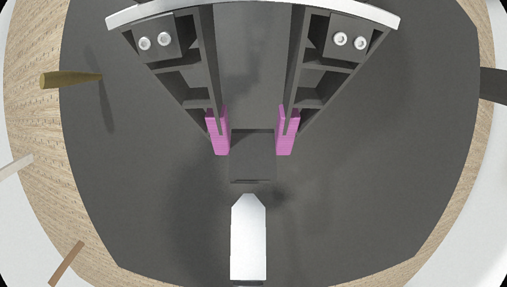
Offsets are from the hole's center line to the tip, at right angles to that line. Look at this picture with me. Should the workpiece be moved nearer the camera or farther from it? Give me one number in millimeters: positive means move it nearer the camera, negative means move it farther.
-3.2 mm

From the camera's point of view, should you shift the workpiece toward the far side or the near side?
The far side

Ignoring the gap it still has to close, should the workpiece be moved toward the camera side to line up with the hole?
No

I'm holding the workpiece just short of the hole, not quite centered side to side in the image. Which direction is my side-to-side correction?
Rightward.

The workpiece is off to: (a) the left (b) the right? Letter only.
a
